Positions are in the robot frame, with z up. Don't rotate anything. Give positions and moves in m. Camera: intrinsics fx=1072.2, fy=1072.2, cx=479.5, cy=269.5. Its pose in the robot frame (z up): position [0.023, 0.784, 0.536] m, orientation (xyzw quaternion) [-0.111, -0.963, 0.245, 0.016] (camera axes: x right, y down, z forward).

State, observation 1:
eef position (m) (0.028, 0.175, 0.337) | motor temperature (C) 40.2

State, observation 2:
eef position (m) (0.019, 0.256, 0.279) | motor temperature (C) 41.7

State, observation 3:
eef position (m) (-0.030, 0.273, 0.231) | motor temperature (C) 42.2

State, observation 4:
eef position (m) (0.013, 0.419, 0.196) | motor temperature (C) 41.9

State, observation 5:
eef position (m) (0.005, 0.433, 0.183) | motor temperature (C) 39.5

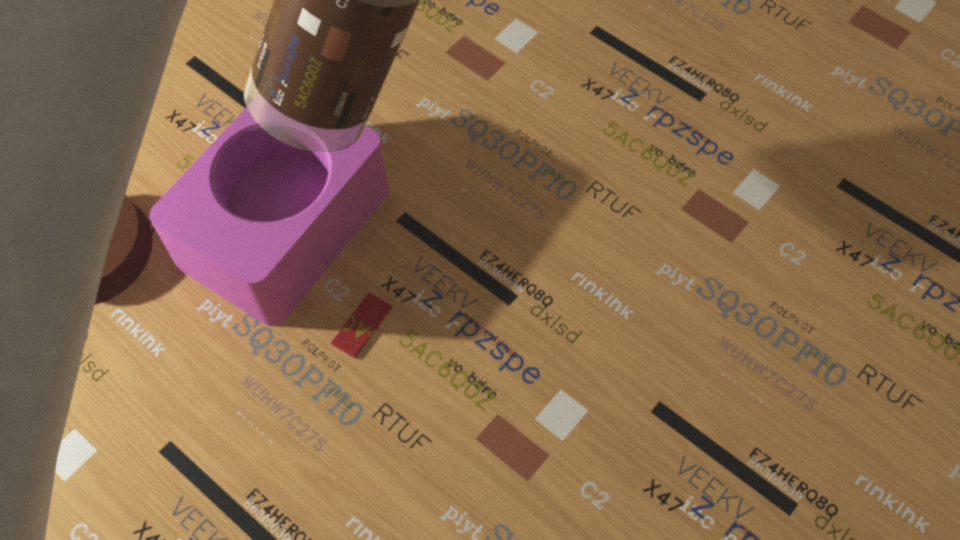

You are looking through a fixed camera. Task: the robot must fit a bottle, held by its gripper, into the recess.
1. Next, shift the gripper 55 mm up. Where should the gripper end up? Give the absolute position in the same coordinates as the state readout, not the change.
(0.005, 0.433, 0.238)

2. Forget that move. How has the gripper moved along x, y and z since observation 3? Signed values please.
(0.035, 0.160, -0.048)
